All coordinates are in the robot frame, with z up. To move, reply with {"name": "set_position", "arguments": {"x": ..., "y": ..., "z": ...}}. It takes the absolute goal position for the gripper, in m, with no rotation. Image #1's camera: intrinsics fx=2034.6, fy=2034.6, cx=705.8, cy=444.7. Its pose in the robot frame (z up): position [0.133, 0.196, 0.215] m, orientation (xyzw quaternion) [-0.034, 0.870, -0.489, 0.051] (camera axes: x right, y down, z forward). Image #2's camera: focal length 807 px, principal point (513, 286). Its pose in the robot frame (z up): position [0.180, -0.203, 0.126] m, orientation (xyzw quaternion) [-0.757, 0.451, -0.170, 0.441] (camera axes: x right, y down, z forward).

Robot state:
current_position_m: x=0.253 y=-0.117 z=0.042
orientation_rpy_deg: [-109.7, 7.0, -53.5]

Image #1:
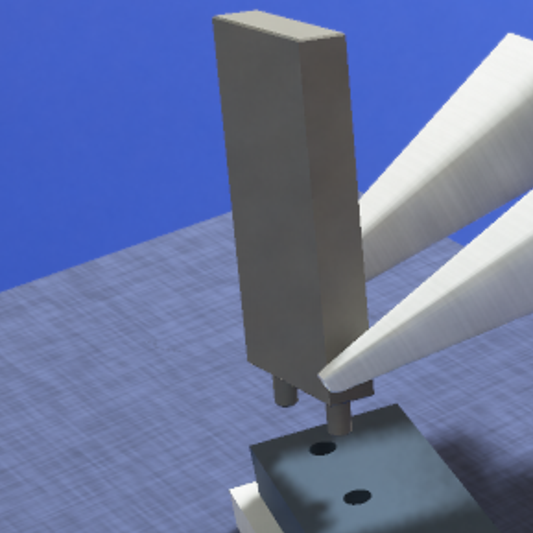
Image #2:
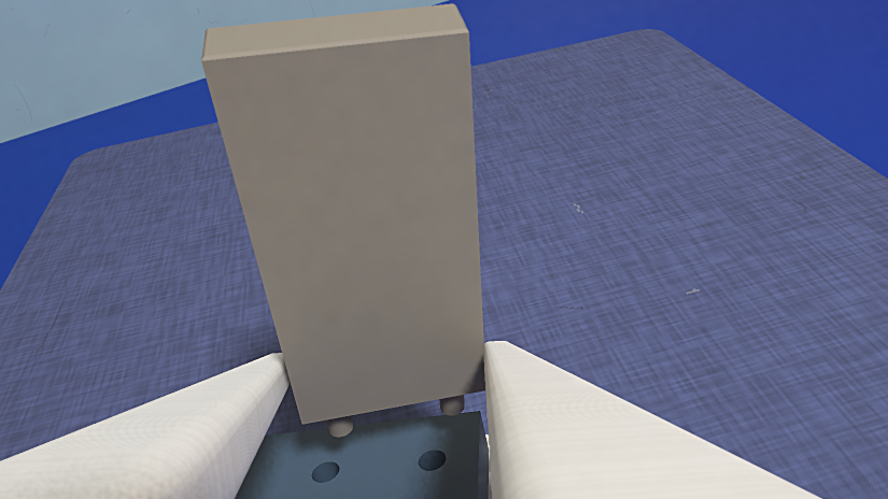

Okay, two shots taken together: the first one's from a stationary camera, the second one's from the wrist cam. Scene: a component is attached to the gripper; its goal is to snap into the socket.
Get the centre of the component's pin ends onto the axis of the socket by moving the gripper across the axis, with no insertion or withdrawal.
{"name": "set_position", "arguments": {"x": 0.248, "y": -0.113, "z": 0.042}}
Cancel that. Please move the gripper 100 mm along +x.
{"name": "set_position", "arguments": {"x": 0.353, "y": -0.117, "z": 0.042}}
